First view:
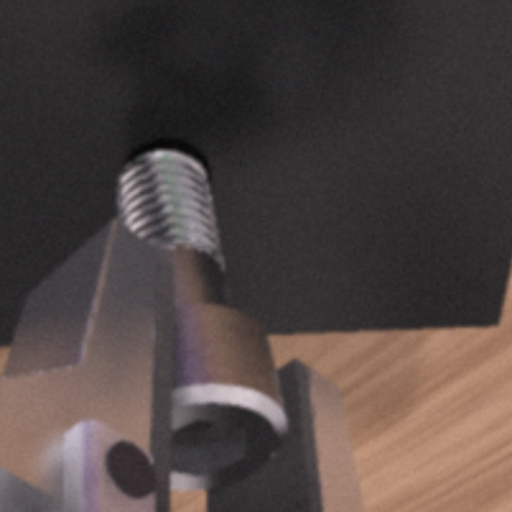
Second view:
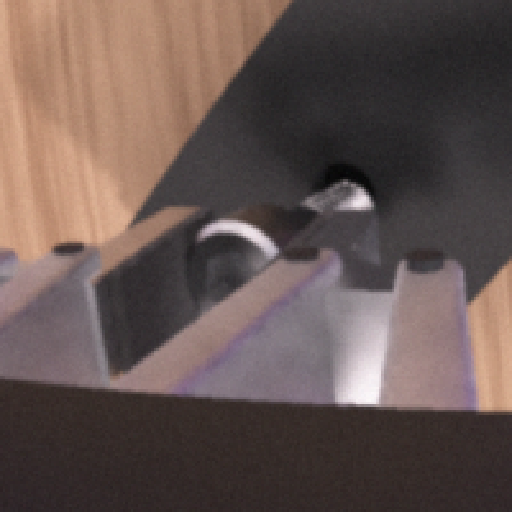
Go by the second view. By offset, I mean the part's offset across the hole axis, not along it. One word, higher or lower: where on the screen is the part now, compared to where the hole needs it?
lower

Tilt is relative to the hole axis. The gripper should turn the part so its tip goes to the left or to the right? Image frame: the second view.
So the tip goes to the left.

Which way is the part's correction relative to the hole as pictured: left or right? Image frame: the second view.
Left

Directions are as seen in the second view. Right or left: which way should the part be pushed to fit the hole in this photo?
It should be pushed to the left.
